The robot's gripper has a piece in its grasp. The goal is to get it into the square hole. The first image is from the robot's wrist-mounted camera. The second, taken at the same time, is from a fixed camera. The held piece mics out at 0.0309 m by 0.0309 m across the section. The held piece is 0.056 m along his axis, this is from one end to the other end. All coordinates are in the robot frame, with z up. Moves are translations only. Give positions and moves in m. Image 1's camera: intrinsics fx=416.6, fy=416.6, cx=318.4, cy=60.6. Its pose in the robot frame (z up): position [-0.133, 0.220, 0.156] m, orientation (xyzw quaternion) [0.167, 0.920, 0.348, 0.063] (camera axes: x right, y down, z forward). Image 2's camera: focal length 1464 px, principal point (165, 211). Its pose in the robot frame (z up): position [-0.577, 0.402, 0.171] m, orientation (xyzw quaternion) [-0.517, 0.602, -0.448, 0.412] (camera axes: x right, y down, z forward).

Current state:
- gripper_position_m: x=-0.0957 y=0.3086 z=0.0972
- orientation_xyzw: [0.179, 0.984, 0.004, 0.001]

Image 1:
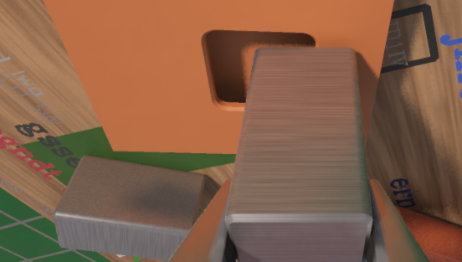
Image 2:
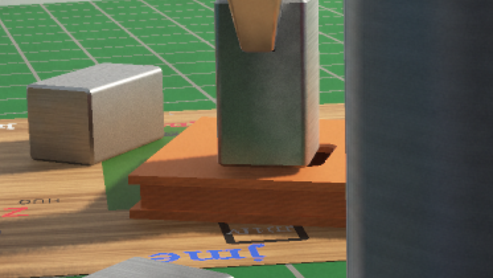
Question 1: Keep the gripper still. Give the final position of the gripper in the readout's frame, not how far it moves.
x=-0.0957 y=0.3086 z=0.0972
